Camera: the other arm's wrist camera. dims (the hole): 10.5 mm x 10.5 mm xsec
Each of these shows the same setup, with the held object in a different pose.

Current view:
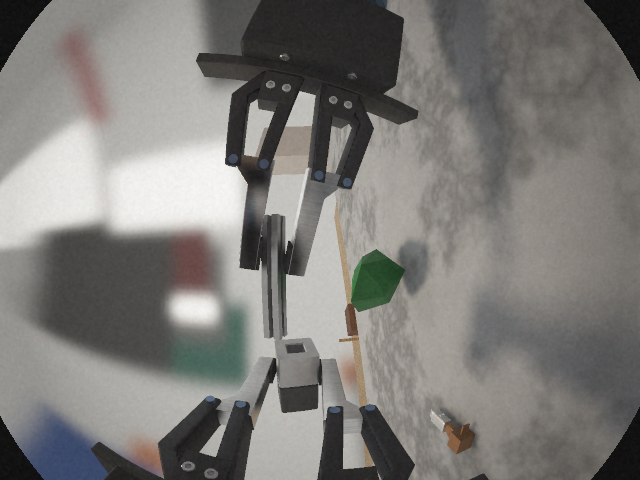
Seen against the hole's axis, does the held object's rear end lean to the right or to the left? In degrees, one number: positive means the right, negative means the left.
0
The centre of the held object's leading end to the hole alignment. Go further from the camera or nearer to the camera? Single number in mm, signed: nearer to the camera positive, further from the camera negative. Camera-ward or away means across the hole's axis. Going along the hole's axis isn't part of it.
-2.3

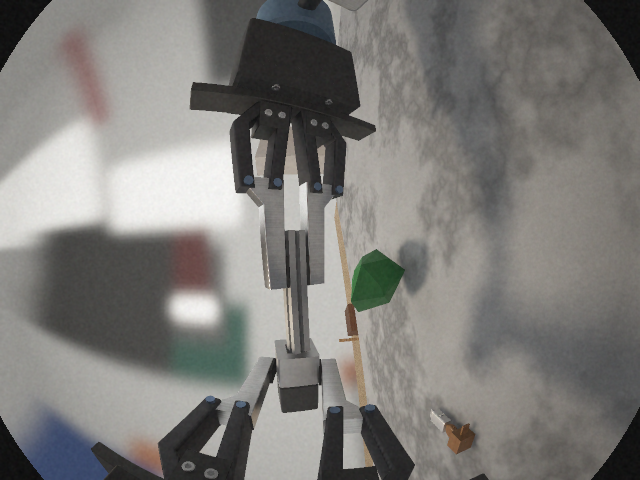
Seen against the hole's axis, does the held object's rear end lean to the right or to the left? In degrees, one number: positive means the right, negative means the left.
-3
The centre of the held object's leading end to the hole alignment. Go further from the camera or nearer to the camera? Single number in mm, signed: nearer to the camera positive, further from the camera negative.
-3.6

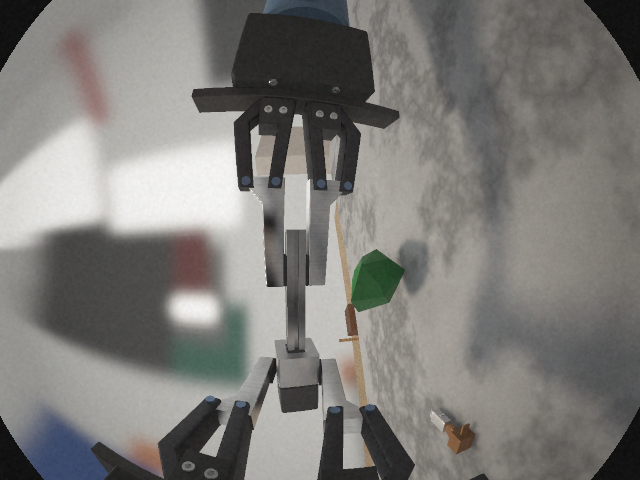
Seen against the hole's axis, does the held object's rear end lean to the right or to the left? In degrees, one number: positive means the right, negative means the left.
0
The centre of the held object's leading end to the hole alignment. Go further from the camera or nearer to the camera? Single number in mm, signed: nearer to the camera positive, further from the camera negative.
0.0

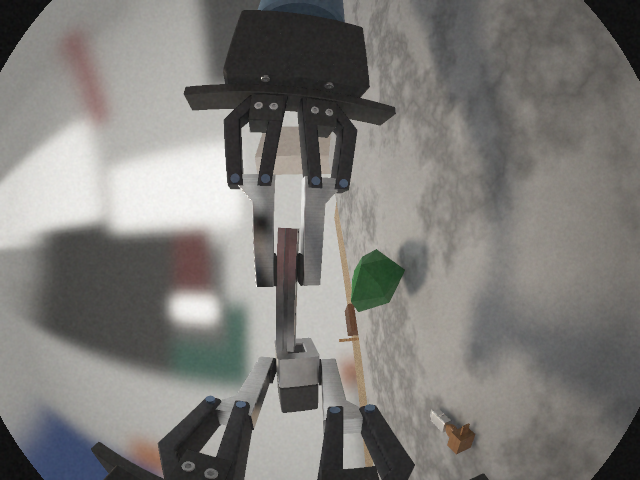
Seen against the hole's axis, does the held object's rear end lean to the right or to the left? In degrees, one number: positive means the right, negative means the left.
2
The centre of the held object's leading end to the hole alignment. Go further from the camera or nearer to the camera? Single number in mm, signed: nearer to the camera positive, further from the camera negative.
-2.6

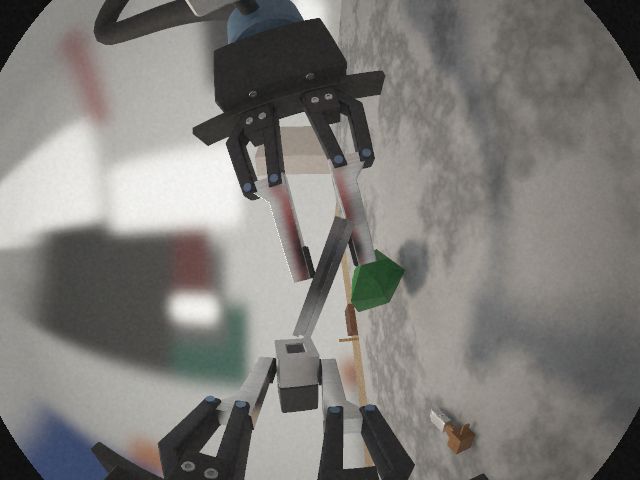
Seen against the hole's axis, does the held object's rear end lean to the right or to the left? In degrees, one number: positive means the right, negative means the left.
17
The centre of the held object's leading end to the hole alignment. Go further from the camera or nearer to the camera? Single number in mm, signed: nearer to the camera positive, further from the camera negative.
-2.0

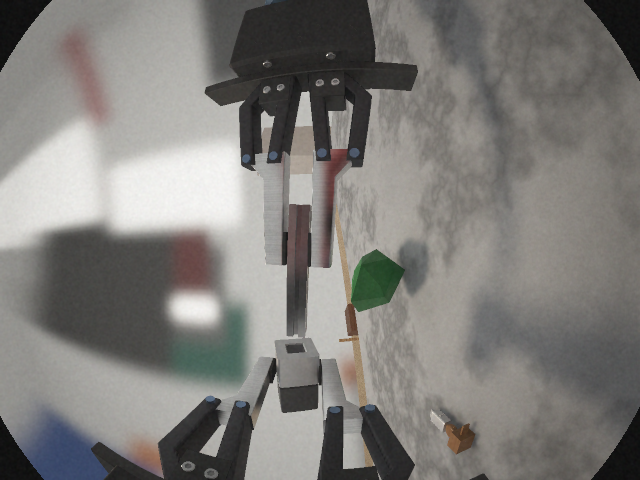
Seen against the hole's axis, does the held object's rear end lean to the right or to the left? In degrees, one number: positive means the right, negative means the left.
2
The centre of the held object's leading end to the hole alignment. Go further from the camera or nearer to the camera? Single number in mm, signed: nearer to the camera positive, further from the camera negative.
-6.5

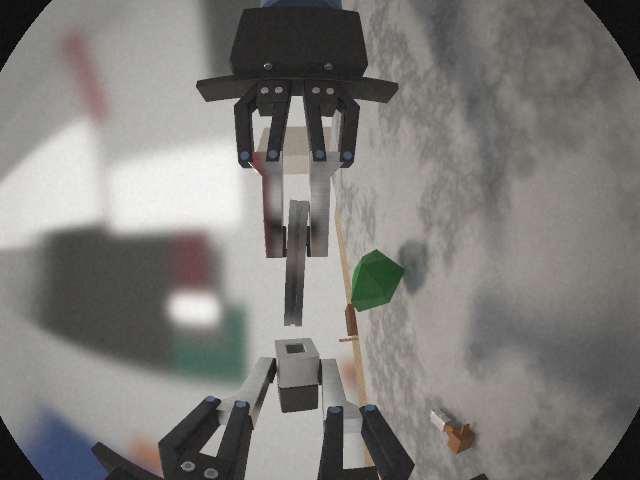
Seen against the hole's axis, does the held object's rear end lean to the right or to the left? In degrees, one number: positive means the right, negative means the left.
3
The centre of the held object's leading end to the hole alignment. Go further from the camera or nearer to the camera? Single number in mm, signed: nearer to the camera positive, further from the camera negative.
0.4
